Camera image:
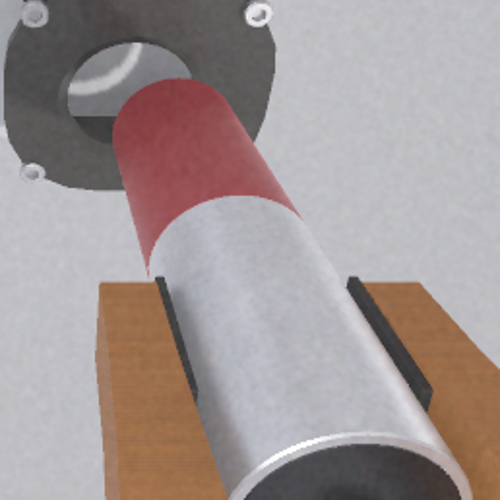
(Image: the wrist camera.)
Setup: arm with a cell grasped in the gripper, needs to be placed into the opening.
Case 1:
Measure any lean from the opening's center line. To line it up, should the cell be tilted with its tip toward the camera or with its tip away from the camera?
Tilt it 9° with its tip toward the camera.
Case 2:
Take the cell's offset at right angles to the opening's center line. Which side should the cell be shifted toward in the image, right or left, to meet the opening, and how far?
Left, 5.5 mm
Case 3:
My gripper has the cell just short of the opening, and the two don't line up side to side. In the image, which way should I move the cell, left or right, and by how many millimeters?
Left, 5.5 mm
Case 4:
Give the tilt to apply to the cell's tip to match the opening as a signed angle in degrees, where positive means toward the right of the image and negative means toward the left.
+3°
